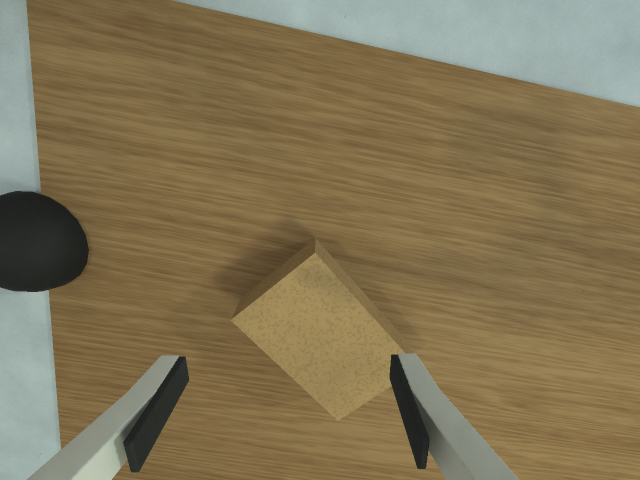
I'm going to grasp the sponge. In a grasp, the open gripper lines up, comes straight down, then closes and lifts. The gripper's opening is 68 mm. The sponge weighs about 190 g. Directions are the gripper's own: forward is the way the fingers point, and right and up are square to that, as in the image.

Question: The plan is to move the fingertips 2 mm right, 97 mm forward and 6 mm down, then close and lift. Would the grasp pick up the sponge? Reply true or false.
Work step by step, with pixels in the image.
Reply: Open fingertips: [254, 270] and [358, 269]
Their height above the table: 18 mm
Way in: clear.
The fingers overlap it by 13 mm from their tips.
They meet a corner or a slope.
That's too steep for friction to hold.
Answer: false
